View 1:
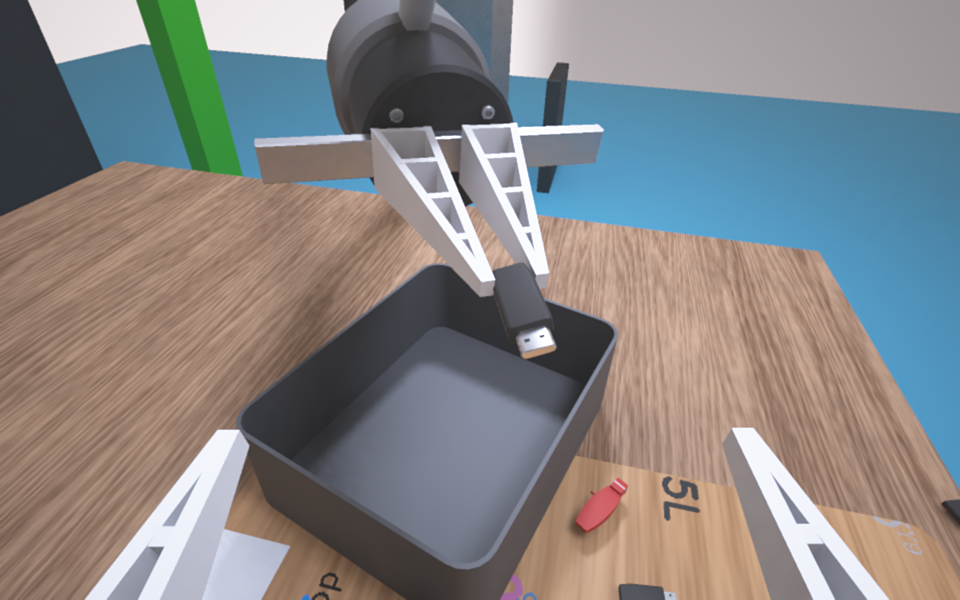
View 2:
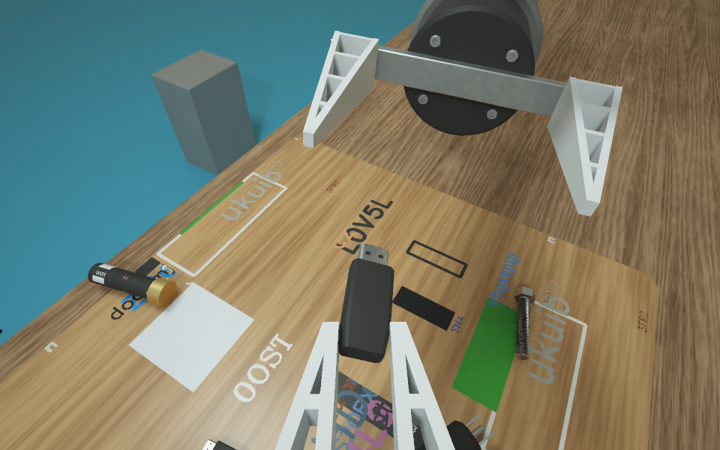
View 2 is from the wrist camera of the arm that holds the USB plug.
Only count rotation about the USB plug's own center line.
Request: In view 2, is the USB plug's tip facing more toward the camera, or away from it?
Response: away
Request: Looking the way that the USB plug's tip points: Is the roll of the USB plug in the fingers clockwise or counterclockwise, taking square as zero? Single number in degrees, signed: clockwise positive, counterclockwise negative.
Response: 15.5
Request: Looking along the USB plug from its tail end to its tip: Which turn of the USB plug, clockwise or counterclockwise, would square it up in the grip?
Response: counterclockwise
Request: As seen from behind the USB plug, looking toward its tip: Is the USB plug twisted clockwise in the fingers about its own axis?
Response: yes
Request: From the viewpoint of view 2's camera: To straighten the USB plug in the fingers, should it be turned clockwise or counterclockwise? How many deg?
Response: counterclockwise, 15.5°
